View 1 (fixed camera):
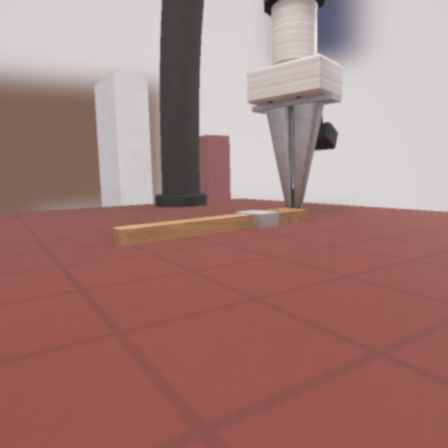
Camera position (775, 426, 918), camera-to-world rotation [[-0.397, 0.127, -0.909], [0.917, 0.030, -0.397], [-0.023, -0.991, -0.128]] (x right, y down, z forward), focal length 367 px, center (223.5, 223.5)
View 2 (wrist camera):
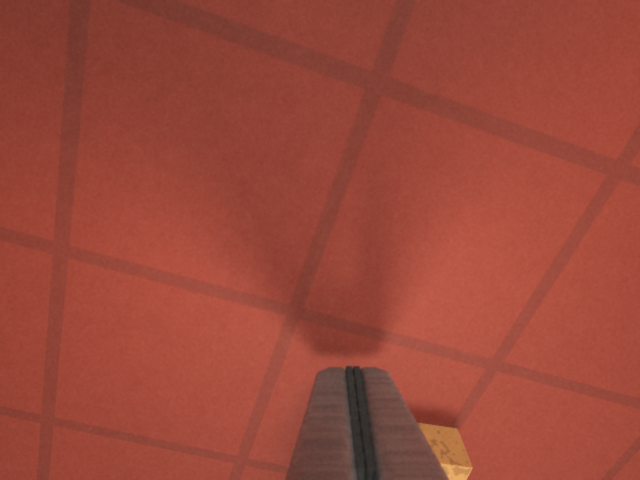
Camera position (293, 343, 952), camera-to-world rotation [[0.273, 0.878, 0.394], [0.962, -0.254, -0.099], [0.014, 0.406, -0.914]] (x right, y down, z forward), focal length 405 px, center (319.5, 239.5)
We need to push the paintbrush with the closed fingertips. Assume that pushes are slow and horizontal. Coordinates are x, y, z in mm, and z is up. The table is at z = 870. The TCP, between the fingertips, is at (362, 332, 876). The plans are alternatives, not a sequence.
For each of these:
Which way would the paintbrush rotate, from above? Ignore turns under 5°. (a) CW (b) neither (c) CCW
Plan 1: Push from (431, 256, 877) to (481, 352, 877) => a
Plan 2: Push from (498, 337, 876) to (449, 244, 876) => a
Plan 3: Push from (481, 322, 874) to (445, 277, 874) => a
